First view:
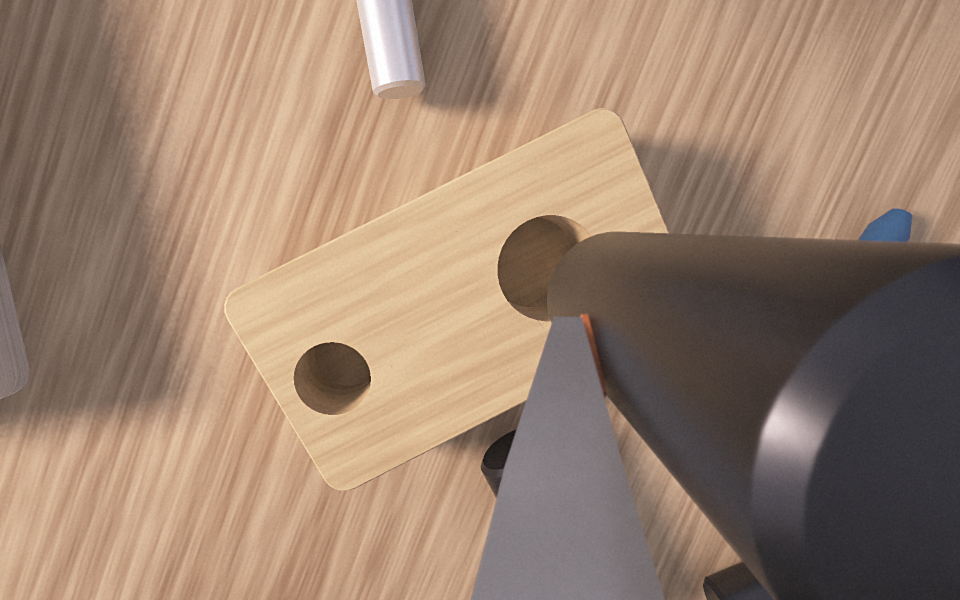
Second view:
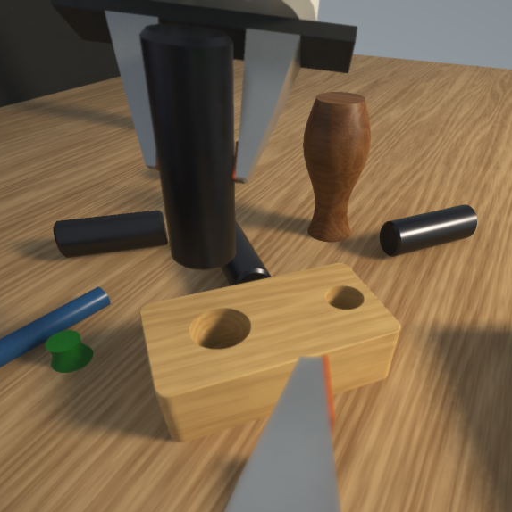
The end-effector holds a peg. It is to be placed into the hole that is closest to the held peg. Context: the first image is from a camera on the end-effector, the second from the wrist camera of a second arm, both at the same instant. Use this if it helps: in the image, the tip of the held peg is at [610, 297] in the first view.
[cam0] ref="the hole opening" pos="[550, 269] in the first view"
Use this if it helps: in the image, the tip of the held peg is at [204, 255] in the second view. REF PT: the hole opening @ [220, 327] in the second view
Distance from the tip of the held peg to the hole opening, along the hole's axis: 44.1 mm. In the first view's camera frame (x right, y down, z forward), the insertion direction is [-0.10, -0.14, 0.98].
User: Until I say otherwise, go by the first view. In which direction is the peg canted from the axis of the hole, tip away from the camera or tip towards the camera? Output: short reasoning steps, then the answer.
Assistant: Tip at [610, 297]
50 mm back along its center line: [720, 351]
If it were straight, that would be at [748, 350]
The difference has a component of 24.5 px towards the camera
At about 6.99 px/mm, that's 24.5 / 6.99 = 3.5 mm
Its back end leans asin(3.5 / 50) = 4° that way, so its tip points away from the camera
Final answer: away

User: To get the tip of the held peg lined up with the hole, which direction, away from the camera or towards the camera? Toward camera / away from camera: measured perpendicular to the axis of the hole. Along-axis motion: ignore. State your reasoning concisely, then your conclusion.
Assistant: The first view: tip at [610, 297], hole at [550, 269]
The second view: tip at [204, 255], hole at [220, 327]
Let g be the gap along the axis, d the offset away from the first view's camera, and s the offset downward in the first view
s ≈ 1.4 mm
In the first view it looks 15.3 mm out along the axis: 0.25 g + 0.97 d - 0.02 s = 15.3
In the second view it looks 35.5 mm out along the axis: 0.75 g + 0.41 d + 0.52 s = 35.5
Solving: g = 43.9 mm, d = 4.5 mm
Final answer: towards

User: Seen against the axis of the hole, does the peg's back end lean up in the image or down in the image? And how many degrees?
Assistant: 2° down
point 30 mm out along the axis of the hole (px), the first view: [578, 278]
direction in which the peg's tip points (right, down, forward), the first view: [-0.02, -0.14, 0.99]
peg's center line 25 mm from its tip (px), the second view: [200, 205]
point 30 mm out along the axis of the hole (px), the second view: [213, 283]
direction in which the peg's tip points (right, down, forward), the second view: [-0.09, 0.71, 0.70]
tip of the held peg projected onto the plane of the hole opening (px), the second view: [215, 323]
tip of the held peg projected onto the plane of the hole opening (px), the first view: [560, 277]

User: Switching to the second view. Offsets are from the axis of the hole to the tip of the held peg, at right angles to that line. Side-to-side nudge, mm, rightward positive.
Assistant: 2.5 mm

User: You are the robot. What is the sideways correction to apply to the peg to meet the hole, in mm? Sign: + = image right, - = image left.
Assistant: +2.5 mm

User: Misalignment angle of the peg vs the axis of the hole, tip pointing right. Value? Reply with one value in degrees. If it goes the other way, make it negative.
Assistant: -4

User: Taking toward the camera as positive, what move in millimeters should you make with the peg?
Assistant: 3.8 mm

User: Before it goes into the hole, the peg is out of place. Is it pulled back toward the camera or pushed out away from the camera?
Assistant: Pushed out
